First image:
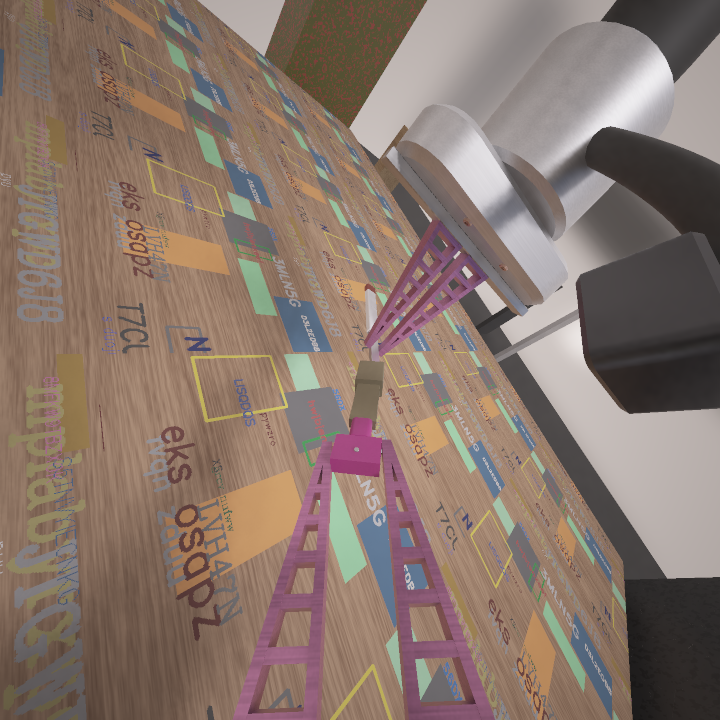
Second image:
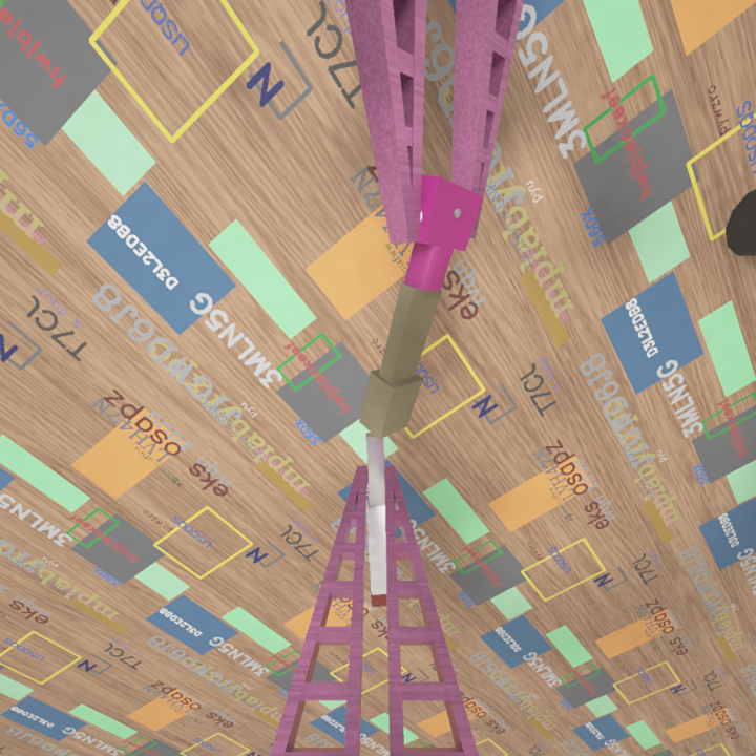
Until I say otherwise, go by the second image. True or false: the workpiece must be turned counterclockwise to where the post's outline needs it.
False
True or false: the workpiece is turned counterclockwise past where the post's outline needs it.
True
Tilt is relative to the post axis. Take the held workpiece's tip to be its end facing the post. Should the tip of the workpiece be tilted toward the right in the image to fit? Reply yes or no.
yes
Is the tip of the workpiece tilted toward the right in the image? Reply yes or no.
no
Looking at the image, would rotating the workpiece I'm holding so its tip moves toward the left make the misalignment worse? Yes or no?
Yes
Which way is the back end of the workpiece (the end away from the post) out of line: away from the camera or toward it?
Toward it
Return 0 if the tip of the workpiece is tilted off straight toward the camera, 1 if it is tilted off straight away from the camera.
1
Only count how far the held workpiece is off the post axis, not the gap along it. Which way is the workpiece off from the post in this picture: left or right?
right
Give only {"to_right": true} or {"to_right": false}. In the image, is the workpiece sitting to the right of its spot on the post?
{"to_right": true}
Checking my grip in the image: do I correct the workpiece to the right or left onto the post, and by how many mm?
Left, 3.1 mm
